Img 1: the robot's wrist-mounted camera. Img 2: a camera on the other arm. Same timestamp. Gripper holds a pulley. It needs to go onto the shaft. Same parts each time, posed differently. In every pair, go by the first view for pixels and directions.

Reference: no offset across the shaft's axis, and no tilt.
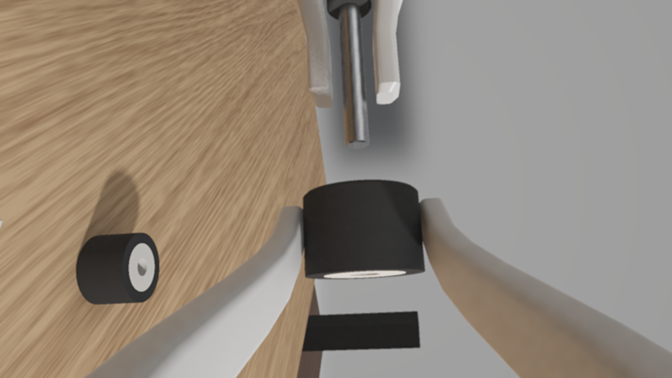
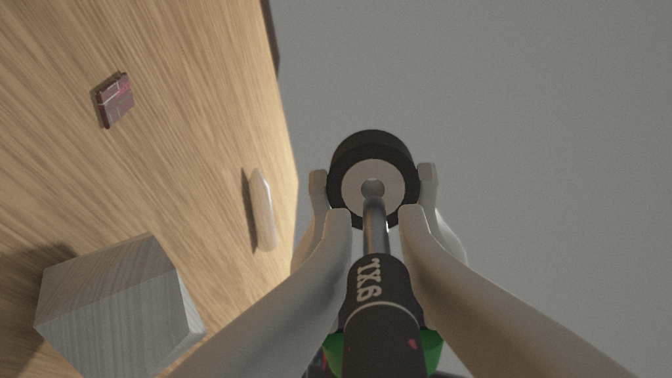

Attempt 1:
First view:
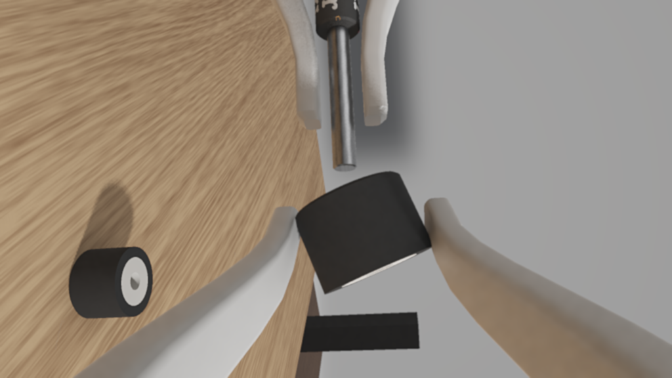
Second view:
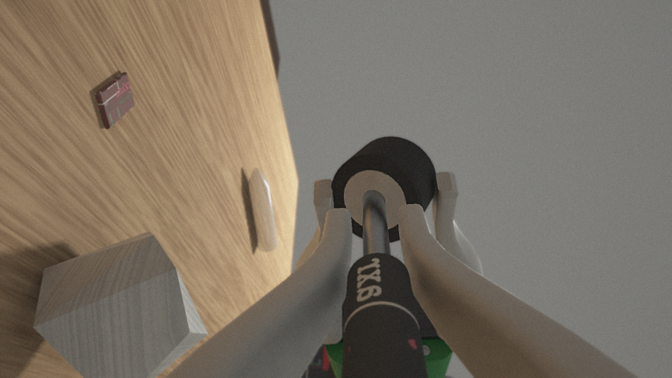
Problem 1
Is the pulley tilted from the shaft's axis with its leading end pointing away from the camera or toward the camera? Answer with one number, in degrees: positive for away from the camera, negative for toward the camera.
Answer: -1.2
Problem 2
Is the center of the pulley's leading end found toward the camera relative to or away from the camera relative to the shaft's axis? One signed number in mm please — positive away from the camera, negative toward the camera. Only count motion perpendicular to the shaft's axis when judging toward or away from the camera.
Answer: -1.9
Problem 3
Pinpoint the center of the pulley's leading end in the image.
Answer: (346, 196)
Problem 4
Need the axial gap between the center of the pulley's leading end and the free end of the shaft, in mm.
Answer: 8.2 mm

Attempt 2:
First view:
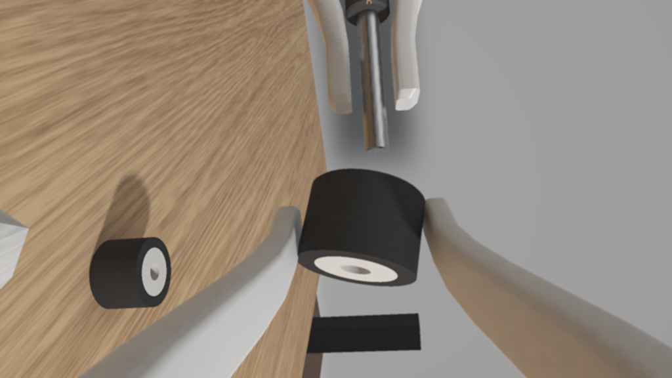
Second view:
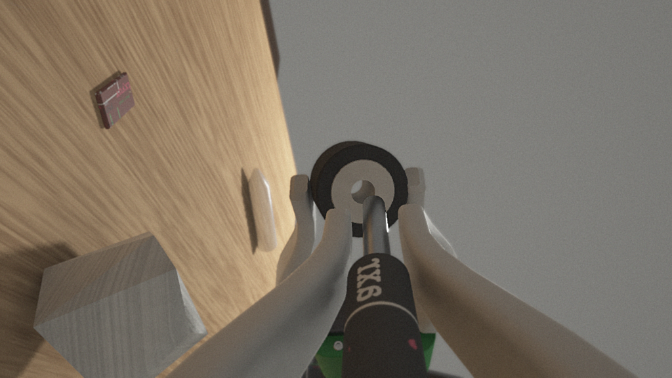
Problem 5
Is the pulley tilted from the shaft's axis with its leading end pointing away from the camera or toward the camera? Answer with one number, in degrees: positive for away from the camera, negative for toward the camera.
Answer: 10.1
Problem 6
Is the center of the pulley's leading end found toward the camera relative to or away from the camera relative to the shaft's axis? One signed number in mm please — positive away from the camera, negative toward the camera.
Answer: 0.1
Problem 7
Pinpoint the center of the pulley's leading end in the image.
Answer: (368, 193)
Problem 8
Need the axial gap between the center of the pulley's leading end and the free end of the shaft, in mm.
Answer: 11.3 mm

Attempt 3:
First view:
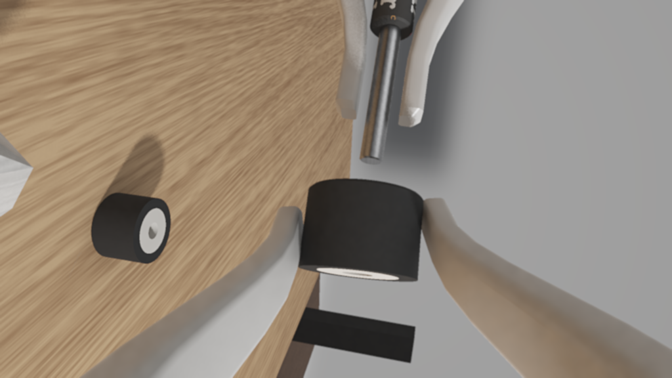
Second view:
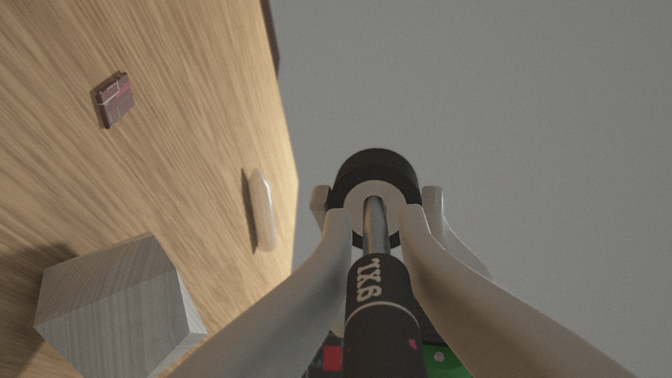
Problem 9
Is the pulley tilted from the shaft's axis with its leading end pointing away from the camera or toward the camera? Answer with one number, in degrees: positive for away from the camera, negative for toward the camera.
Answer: 0.1
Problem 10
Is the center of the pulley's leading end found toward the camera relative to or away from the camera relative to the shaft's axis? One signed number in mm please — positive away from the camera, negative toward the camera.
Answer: -6.2
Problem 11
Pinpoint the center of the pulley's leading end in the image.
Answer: (365, 194)
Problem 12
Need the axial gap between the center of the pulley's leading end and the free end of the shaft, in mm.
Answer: 11.1 mm
